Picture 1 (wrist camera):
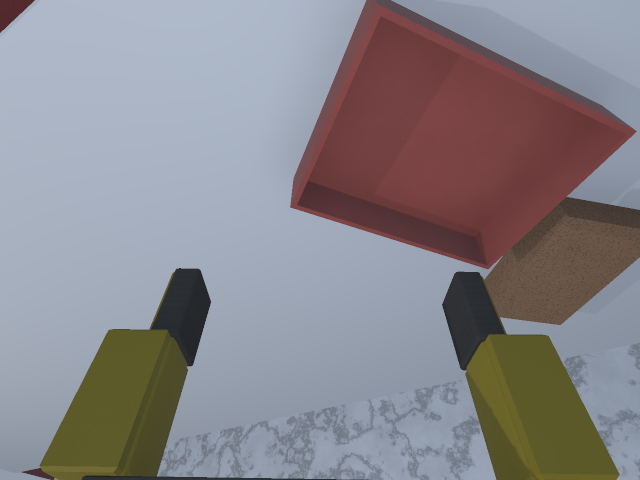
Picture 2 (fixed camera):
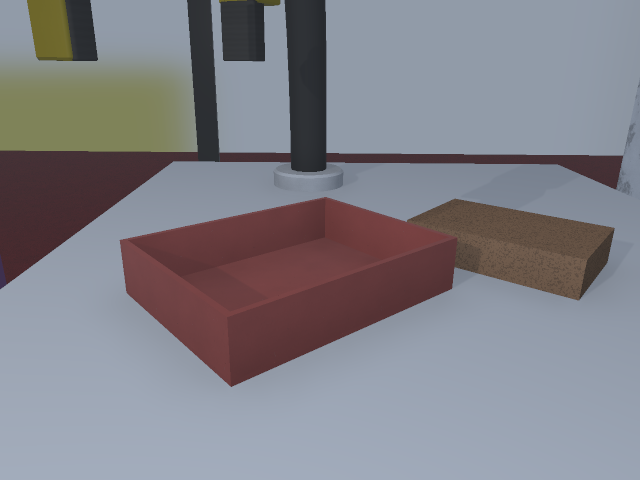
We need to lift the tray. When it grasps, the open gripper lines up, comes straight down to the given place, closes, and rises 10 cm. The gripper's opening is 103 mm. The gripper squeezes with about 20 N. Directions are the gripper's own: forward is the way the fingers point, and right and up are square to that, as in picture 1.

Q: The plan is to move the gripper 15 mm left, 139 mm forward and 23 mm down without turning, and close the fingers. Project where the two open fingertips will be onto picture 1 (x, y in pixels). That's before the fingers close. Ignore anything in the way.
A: (237, 161) and (374, 162)

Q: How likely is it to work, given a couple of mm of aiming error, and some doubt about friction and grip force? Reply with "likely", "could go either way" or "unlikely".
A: likely
